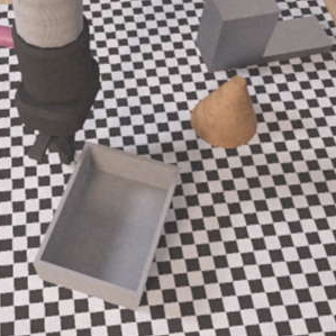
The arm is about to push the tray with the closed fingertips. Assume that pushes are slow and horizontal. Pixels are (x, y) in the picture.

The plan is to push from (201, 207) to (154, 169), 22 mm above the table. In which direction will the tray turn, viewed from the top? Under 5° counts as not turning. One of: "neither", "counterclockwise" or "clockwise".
counterclockwise
